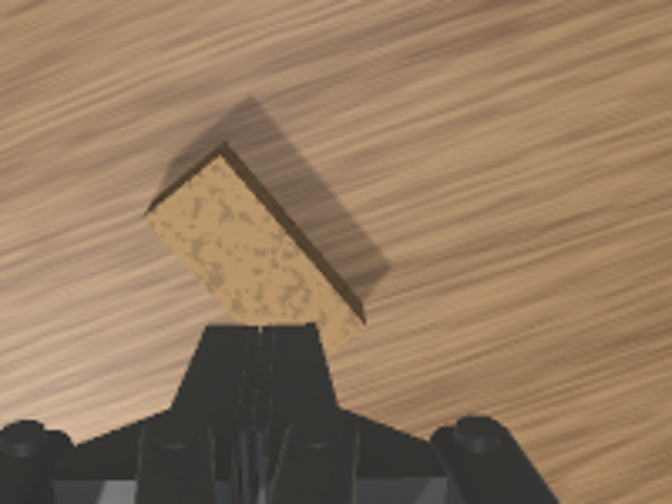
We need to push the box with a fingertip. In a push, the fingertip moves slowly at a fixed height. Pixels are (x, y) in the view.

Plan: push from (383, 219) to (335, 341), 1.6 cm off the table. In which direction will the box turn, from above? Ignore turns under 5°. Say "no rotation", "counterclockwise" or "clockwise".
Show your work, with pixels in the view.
In the view, it goes mostly down.
The center of mass is at (258, 262). Projected to the push's height, it's at (257, 268).
The push's line passes right of the center of mass.
Pushing down, right of the center of mass, turns it clockwise.
Answer: clockwise
